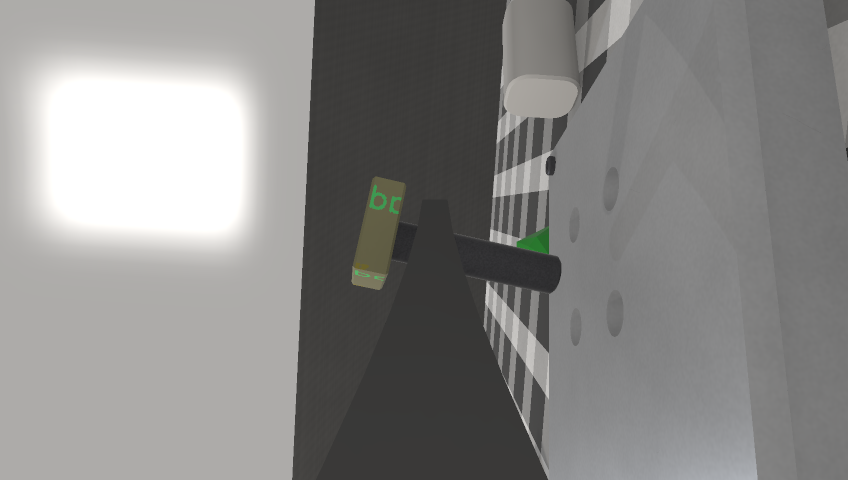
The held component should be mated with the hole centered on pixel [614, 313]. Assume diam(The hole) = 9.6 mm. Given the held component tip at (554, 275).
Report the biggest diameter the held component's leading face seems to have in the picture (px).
33
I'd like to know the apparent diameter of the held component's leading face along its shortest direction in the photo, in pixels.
11
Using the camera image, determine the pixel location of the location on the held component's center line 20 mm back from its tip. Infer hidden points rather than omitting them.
(470, 256)
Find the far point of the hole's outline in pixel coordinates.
(606, 311)
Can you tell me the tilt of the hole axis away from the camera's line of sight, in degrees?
70
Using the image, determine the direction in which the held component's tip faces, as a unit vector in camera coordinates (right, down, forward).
[0.97, 0.21, 0.10]
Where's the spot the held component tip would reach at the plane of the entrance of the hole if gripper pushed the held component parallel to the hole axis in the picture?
(596, 277)
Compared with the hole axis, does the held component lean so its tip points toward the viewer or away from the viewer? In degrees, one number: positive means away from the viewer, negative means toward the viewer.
6
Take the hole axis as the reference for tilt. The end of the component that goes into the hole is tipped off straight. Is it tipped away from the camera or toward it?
away
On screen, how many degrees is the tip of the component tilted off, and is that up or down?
8°, down
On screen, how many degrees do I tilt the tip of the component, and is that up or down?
8°, up
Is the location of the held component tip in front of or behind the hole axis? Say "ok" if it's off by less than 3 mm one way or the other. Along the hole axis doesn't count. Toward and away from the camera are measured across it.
Behind
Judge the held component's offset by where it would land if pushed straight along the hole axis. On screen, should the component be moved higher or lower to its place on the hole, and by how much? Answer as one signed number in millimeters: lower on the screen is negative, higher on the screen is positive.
-7 mm
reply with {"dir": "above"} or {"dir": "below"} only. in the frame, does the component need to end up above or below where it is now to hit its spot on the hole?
{"dir": "below"}
